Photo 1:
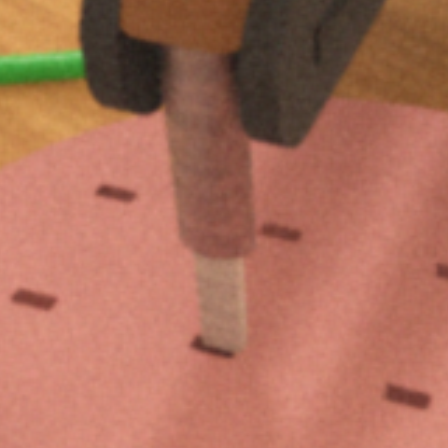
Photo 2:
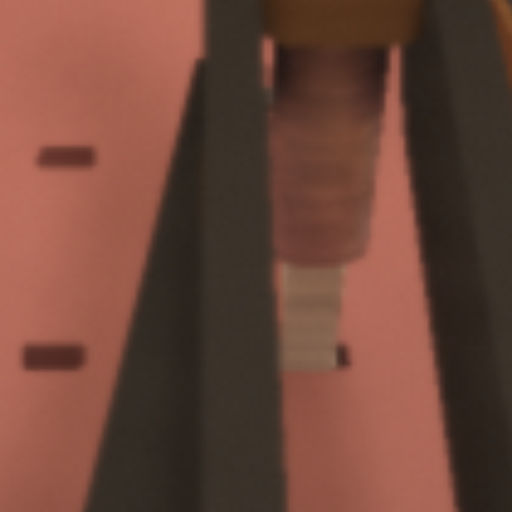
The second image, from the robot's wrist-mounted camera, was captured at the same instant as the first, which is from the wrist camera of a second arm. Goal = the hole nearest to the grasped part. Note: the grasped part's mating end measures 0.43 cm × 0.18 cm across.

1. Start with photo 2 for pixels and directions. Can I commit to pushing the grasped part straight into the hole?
Not yet. Tilt the grasped part's back end 4° toward the viewer, pivoting on its bottom. Move the grasped part 0.0009 m to the right and 0.0008 m away from the viewer. Then push it straight in.
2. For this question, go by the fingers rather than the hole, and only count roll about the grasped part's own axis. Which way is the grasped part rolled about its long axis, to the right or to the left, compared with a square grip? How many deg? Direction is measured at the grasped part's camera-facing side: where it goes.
0°
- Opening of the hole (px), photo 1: x=214, y=346
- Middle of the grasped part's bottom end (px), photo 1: x=225, y=343
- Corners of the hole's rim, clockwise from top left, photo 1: x=196, y=333, x=240, y=344, x=232, y=359, x=187, y=348
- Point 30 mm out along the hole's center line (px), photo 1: x=199, y=76
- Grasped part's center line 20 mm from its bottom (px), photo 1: x=212, y=185
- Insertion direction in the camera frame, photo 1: [-0.03, 0.68, 0.73]
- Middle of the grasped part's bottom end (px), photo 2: x=305, y=362
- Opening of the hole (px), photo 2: x=317, y=356
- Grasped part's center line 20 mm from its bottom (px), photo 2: x=320, y=181
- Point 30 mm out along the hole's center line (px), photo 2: x=346, y=90
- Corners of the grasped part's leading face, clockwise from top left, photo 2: x=276, y=352, x=333, y=352, x=335, y=372, x=277, y=372
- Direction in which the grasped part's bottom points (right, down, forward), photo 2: [0.00, 0.74, 0.67]
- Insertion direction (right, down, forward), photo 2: [0.00, 0.69, 0.72]
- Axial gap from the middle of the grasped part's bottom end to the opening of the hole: 0.0002 m
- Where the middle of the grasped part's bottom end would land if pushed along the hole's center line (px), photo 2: x=305, y=363
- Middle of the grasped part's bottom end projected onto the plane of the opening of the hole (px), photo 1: x=225, y=344
